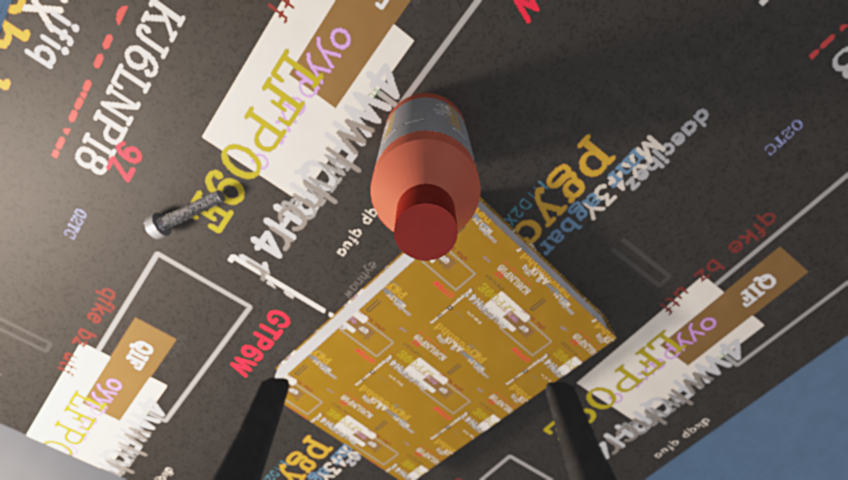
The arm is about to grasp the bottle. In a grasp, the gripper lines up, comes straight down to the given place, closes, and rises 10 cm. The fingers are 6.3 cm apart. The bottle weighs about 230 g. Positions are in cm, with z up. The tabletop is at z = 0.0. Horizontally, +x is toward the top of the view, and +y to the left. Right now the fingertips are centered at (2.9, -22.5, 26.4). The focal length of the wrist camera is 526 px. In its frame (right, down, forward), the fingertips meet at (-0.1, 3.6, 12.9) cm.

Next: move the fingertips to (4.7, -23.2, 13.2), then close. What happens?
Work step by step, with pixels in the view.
Open fingertips: (365, 148) and (505, 151)
Their height above the table: 13.2 cm
Way in: clear.
Between the pads: nothing. They close 1.4 cm to the side of it.
Answer: The fingers miss it, and close on air.
